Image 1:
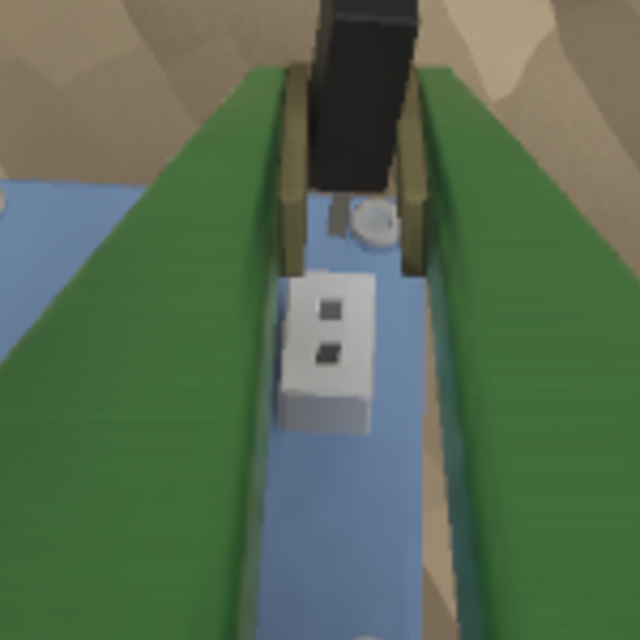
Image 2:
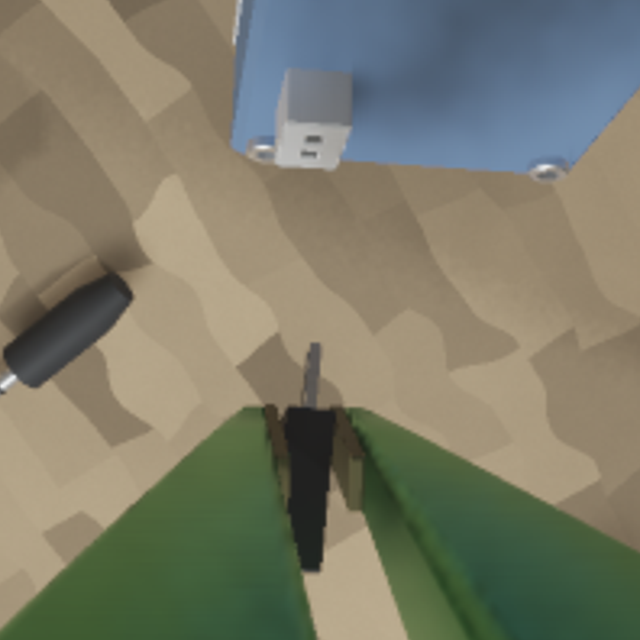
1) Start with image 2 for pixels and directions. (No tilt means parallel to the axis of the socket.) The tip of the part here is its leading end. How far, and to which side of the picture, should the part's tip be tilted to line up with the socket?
4° to the left
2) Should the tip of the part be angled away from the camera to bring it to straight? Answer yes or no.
yes
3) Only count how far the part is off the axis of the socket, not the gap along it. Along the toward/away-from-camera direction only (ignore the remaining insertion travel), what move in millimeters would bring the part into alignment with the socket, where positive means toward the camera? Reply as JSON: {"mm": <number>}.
{"mm": -5.3}
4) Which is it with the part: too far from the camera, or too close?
Too close to the camera, 5.3 mm.
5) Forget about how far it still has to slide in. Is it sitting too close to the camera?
Yes
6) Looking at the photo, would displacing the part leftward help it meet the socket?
Yes
